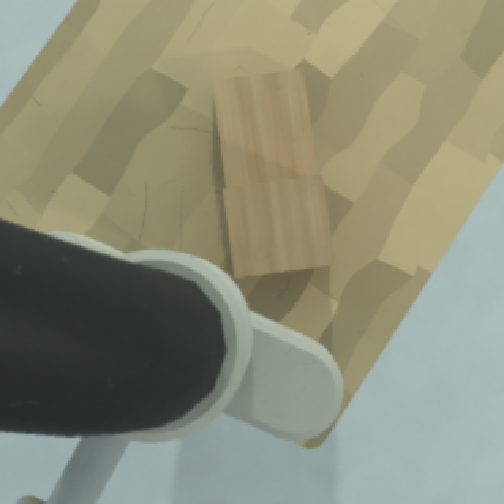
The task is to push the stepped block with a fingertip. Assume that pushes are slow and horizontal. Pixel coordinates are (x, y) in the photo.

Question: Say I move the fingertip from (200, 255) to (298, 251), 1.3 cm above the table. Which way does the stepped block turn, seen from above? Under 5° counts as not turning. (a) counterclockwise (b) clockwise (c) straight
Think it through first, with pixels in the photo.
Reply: In the photo, it goes mostly right.
The center of mass is at (274, 199).
The push's line passes below the center of mass.
Pushing right, below the center of mass, turns it counterclockwise.
Answer: a
